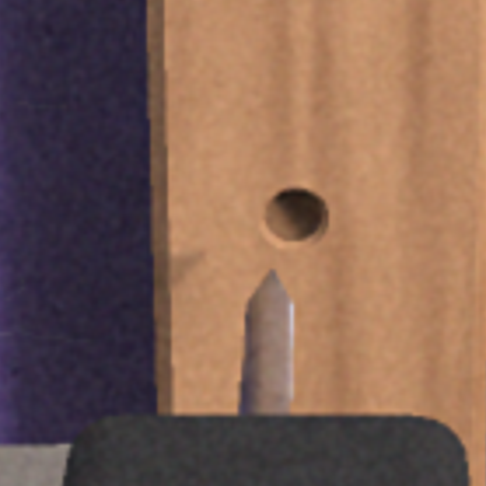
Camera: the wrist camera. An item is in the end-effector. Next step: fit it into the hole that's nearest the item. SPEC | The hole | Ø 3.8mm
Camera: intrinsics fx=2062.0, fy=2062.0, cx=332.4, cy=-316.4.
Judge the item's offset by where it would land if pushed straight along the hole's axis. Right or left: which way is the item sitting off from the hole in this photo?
left

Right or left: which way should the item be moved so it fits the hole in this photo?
right

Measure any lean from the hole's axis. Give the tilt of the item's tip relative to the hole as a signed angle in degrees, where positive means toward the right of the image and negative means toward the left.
+2°

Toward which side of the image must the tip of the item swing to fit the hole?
Left

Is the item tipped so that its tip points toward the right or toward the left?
Its tip points toward the right.
